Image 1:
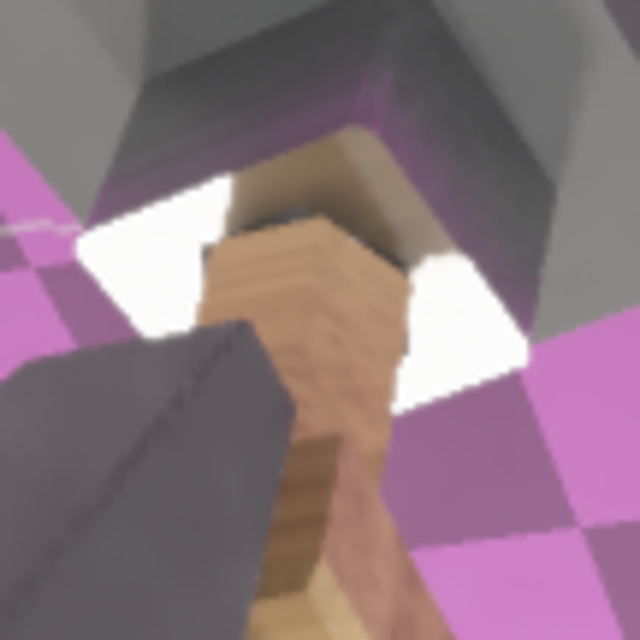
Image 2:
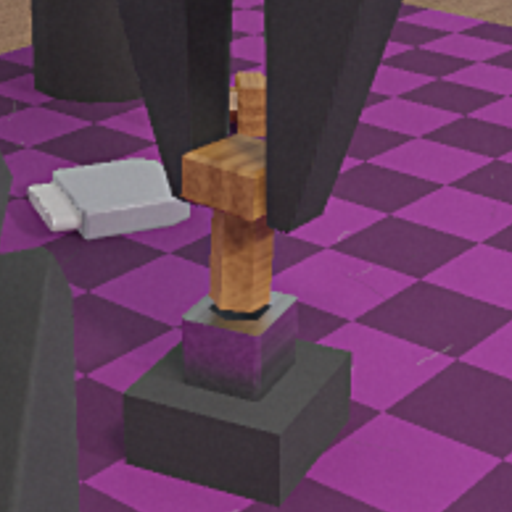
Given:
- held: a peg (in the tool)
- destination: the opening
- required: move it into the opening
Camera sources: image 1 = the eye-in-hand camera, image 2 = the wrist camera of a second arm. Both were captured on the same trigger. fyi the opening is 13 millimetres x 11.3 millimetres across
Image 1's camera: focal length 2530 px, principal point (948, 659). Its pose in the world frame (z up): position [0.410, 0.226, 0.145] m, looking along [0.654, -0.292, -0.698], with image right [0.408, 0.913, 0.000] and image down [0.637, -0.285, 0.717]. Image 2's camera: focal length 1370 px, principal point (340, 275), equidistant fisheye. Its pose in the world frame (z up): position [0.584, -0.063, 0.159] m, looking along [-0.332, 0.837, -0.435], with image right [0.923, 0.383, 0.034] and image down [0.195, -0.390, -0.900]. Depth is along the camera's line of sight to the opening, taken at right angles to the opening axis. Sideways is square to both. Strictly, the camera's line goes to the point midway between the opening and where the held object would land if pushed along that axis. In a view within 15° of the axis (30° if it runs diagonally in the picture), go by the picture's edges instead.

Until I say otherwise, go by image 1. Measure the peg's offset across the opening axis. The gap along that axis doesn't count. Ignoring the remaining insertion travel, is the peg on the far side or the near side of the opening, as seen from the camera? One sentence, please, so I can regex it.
It is on the near side.
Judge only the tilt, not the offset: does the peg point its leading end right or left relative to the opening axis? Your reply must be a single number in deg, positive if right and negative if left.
-2
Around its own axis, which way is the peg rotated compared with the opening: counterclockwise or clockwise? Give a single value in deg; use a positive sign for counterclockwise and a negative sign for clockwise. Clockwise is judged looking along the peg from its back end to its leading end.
-11
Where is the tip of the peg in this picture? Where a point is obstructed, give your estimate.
(308, 306)
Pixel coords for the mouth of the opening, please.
(307, 302)
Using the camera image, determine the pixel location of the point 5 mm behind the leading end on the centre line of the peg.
(295, 364)
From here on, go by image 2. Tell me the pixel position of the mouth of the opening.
(240, 307)
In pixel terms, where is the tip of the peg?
(239, 299)
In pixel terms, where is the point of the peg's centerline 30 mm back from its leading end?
(245, 160)
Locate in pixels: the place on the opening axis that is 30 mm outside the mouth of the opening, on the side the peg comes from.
(240, 169)
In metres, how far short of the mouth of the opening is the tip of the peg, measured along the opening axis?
0.001 m
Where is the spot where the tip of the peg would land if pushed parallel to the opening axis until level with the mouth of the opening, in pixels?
(239, 305)
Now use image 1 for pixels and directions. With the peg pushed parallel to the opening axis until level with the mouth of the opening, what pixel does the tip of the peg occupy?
(312, 290)
